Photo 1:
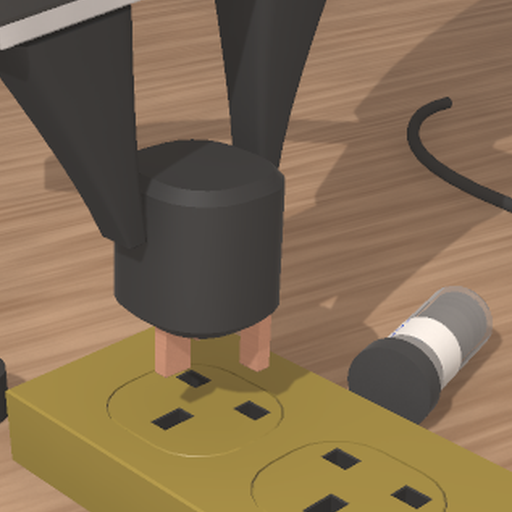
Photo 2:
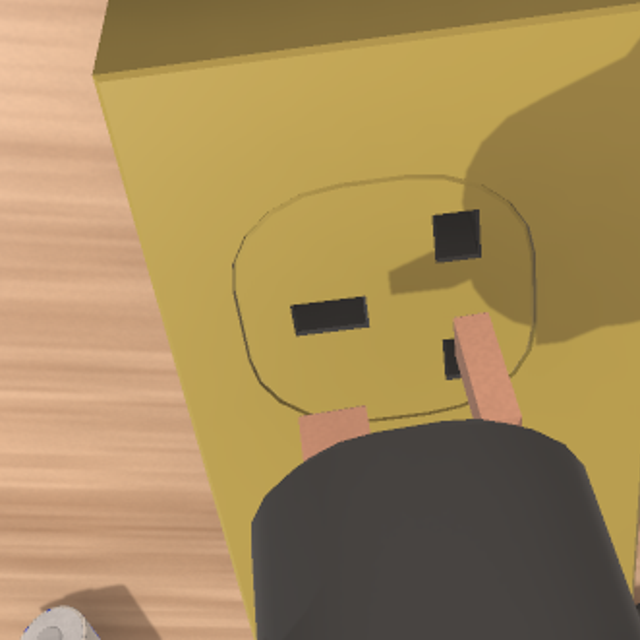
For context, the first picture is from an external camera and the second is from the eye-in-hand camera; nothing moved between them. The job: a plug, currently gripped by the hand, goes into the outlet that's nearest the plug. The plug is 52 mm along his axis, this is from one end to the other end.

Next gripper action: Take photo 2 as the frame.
Tilt the plug's rear end 3° left, pivoting on its tip. Move the plug 0.8 mm right and 1.5 mm closer to the camera. Then push it straight in.
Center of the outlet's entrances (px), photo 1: (194, 407)
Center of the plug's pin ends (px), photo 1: (195, 362)
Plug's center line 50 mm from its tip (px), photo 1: (199, 170)
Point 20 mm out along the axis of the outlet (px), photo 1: (193, 338)
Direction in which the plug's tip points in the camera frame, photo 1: [-0.04, 0.88, 0.47]
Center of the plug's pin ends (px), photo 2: (395, 408)
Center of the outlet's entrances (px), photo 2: (388, 309)
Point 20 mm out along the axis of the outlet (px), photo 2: (407, 440)
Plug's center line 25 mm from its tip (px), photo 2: (437, 613)
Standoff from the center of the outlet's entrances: 14.3 mm
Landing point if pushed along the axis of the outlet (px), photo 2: (383, 318)
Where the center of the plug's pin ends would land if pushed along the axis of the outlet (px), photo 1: (196, 411)
